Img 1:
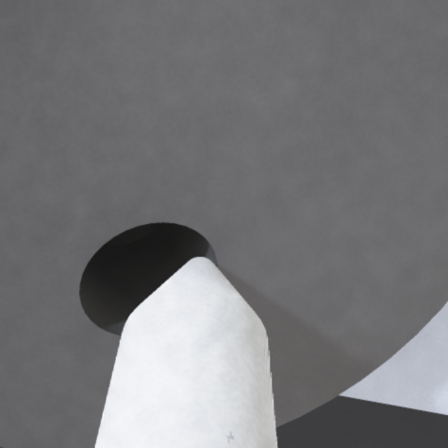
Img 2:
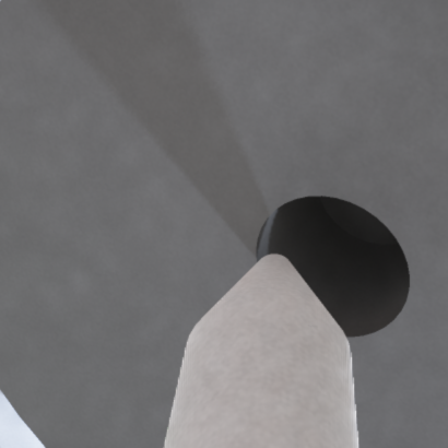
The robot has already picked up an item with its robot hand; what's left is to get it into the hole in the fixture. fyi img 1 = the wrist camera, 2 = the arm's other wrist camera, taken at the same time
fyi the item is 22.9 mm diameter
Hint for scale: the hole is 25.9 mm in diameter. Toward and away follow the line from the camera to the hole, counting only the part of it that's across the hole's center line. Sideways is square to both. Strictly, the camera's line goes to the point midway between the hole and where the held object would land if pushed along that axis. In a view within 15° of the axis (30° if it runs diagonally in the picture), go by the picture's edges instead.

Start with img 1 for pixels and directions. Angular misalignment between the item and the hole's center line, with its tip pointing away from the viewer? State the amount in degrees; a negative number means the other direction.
9
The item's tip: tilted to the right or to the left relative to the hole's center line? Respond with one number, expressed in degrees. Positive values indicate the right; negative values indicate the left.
18
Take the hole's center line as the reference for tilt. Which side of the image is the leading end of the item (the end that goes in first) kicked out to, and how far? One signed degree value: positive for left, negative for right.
-18°
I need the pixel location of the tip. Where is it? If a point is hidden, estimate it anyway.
(200, 269)
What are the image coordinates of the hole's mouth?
(151, 282)
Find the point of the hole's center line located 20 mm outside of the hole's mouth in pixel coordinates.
(180, 361)
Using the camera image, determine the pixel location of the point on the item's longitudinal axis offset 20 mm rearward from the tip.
(194, 344)
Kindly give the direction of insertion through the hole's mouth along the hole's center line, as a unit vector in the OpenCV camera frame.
[-0.34, -0.45, 0.82]
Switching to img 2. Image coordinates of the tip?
(274, 268)
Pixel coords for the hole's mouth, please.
(330, 268)
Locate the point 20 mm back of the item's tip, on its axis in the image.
(268, 357)
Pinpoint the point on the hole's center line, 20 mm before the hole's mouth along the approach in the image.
(284, 346)
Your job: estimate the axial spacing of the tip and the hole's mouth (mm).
1.1
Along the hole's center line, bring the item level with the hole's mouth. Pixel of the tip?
(277, 264)
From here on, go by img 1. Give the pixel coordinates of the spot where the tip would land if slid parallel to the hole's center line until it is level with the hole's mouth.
(198, 266)
